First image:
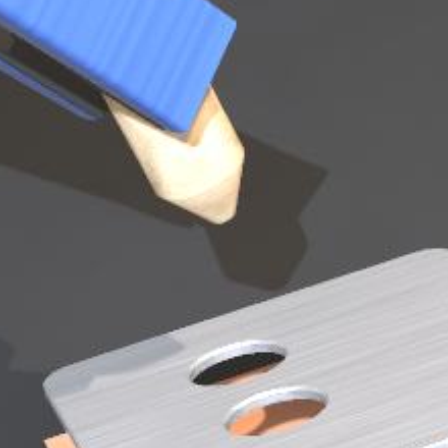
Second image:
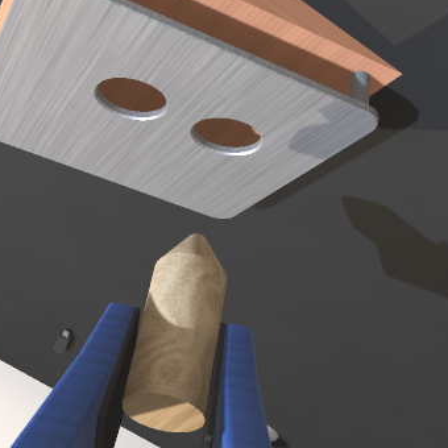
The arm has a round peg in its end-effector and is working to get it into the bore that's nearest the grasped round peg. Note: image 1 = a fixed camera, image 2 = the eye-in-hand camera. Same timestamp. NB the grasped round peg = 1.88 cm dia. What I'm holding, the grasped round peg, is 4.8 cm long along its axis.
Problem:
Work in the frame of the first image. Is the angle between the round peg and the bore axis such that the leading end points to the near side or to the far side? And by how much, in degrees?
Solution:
far side, 9°
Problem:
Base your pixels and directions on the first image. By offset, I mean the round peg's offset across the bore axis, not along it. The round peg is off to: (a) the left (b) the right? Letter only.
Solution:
b
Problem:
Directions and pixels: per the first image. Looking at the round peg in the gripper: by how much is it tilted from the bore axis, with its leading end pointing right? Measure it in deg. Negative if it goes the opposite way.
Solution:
12
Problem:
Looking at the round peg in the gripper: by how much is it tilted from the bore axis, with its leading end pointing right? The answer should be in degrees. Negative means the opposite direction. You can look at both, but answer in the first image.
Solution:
12
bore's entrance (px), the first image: [237, 362]
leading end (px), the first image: [223, 216]
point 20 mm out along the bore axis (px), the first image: [212, 270]
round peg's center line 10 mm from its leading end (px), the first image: [202, 175]
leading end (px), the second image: [197, 239]
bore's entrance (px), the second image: [226, 137]
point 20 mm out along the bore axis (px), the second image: [215, 201]
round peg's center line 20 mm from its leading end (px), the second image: [184, 304]
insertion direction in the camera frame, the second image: [0.18, -0.85, 0.49]
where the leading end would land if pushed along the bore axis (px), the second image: [214, 141]
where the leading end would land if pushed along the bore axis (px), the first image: [260, 357]
